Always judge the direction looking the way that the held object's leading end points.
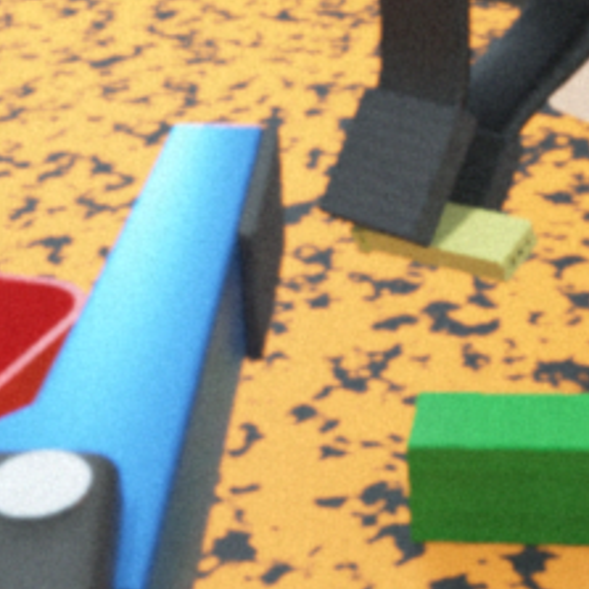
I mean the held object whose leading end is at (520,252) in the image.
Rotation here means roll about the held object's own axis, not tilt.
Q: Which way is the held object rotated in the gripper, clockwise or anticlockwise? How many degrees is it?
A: anticlockwise, 31.1 degrees

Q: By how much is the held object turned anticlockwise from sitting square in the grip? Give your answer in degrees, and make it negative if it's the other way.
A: 31.1
